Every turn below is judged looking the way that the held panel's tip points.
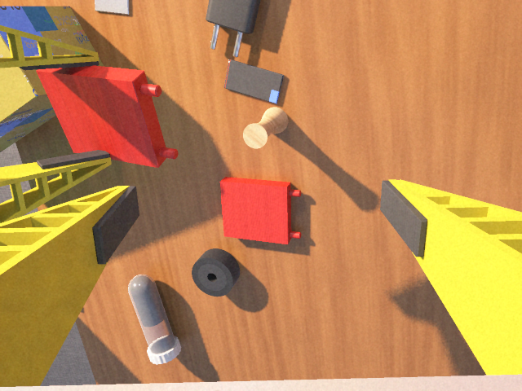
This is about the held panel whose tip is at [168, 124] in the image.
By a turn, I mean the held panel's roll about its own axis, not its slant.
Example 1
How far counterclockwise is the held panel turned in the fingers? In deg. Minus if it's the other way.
-19.8
